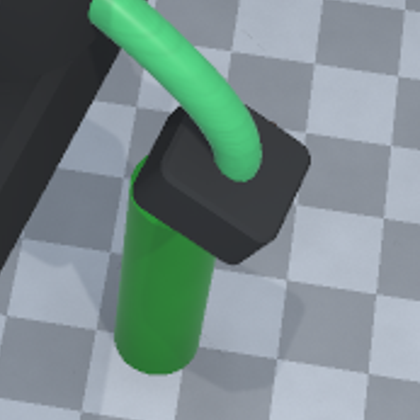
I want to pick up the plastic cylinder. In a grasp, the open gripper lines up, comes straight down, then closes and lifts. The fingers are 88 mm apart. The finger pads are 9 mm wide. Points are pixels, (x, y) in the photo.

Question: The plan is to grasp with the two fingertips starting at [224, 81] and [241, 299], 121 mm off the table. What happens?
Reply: The fingers miss it, and close on air.
